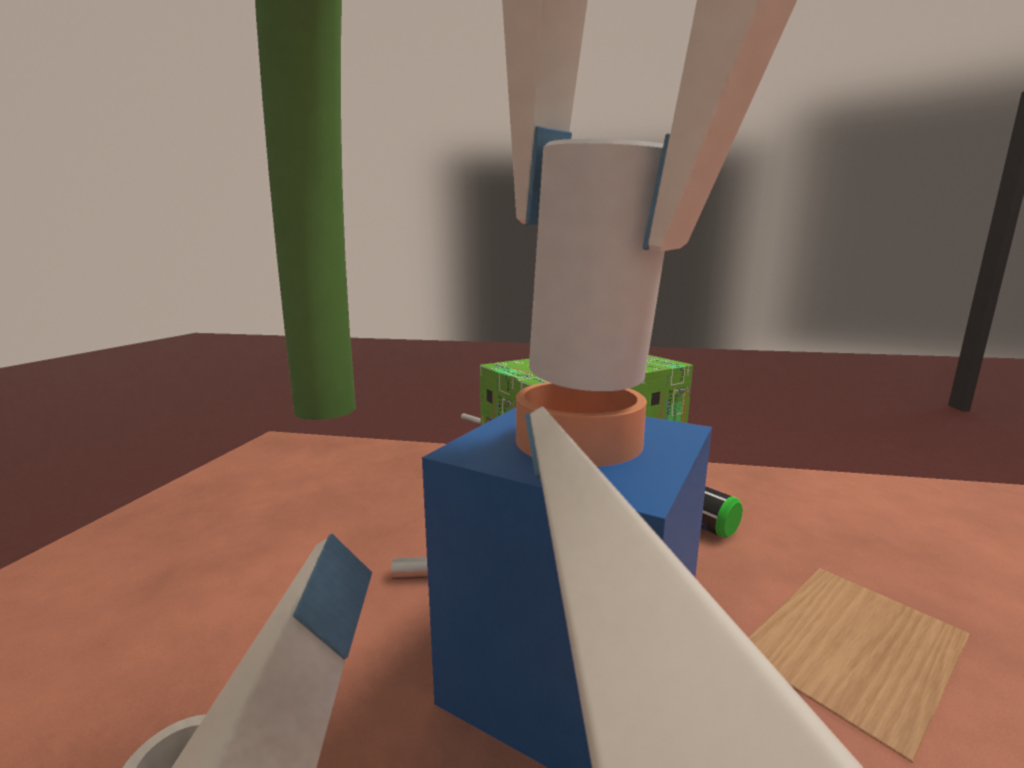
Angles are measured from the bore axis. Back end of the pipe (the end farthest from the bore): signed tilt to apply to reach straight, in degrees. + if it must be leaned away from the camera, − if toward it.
6.2°
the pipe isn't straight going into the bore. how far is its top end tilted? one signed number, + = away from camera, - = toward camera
-6.2°
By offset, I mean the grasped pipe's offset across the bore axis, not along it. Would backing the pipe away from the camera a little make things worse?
No
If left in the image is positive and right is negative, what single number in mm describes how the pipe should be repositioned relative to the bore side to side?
+2 mm
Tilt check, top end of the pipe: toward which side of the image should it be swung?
Left
